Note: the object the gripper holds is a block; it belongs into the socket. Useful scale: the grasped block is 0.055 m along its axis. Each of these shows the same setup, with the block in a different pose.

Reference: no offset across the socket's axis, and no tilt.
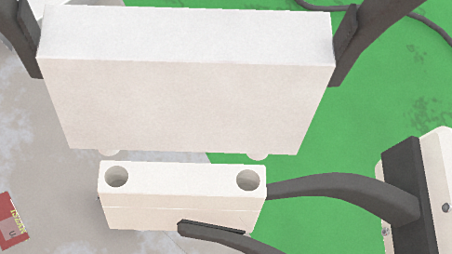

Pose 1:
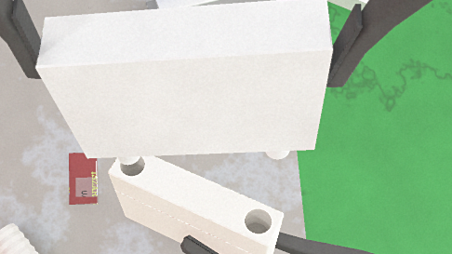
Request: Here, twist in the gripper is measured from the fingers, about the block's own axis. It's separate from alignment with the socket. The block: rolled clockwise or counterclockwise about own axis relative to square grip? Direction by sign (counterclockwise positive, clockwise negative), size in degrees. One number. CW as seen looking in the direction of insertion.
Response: 0
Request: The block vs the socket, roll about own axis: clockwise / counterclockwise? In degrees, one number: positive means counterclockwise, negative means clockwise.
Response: 26
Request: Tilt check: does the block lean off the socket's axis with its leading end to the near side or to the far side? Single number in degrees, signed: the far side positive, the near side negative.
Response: -1
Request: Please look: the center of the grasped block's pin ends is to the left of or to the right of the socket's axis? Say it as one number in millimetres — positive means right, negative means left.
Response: 4
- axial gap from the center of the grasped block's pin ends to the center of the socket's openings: 13 mm

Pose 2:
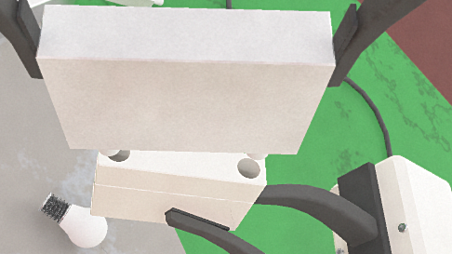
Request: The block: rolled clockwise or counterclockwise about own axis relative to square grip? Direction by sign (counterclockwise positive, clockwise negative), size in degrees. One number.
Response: 0
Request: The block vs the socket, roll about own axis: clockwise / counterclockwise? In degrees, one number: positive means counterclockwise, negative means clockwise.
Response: 0
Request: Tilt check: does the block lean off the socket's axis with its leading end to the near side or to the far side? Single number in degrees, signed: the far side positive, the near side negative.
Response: 9
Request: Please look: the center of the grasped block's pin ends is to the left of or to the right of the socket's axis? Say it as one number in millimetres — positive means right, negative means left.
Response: -2
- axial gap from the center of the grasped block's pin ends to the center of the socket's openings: 16 mm

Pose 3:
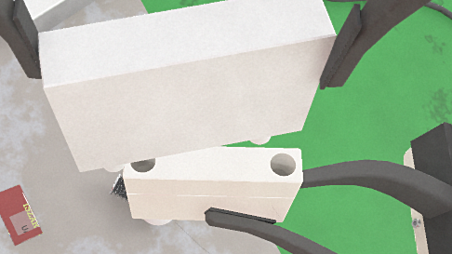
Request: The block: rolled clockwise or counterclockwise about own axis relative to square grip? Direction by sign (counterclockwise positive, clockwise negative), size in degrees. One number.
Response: 13
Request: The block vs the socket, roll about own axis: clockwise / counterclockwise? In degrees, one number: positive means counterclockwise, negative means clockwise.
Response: 13
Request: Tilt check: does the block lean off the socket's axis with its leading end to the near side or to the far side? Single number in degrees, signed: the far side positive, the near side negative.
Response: 0
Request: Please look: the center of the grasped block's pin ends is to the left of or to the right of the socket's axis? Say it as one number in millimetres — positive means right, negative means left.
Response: -9
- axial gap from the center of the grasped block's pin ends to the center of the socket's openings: 10 mm

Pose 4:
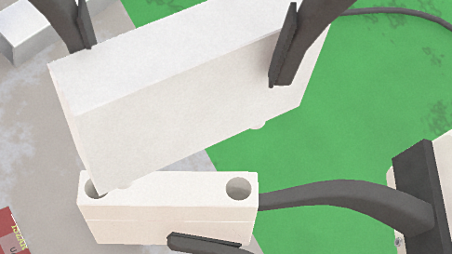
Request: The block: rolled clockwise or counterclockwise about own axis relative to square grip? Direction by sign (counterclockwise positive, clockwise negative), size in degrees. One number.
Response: 29
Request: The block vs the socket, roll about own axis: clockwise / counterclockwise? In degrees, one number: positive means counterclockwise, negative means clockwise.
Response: 29
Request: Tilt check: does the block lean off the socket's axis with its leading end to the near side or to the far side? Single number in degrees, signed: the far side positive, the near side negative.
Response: 2
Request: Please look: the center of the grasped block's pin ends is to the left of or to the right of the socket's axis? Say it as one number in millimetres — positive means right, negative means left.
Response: 8
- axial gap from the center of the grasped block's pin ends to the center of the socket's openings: 11 mm

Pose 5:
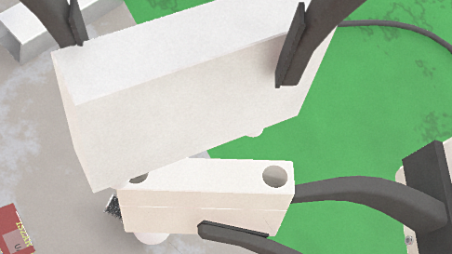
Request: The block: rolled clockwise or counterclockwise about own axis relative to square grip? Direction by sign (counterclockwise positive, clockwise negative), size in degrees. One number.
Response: 27
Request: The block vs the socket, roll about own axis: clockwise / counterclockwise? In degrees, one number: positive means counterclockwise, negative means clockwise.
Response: 27
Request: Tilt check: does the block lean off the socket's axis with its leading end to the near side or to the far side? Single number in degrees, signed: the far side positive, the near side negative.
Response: 0
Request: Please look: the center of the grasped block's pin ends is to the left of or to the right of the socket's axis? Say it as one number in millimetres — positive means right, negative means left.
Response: -7
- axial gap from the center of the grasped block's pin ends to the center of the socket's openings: 12 mm

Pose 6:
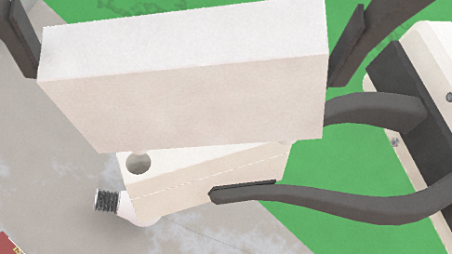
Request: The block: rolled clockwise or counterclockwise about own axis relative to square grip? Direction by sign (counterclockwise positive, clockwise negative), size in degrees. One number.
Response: 0
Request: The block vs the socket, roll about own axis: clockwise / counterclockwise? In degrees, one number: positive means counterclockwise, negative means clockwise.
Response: -18
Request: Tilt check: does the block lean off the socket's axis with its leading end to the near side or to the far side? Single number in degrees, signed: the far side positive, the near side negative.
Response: 3
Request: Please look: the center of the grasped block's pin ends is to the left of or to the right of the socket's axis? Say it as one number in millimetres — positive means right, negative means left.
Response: 2
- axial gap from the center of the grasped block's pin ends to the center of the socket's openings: 9 mm

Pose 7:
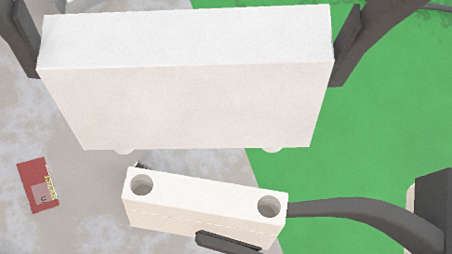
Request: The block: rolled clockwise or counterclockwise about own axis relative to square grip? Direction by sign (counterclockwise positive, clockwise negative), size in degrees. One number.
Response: 0
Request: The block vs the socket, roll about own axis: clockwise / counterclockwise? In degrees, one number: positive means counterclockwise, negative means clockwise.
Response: 9
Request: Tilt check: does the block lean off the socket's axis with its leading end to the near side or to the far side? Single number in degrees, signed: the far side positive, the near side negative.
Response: -2
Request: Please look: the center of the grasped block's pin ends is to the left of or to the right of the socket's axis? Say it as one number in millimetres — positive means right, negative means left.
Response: -4
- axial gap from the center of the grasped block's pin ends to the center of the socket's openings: 28 mm
